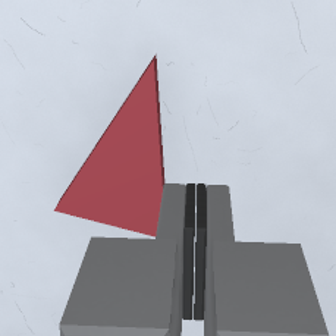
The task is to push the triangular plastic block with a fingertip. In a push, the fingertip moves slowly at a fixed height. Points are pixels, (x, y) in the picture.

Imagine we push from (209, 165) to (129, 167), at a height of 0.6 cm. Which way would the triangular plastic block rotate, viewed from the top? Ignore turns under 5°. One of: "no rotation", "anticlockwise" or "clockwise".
no rotation
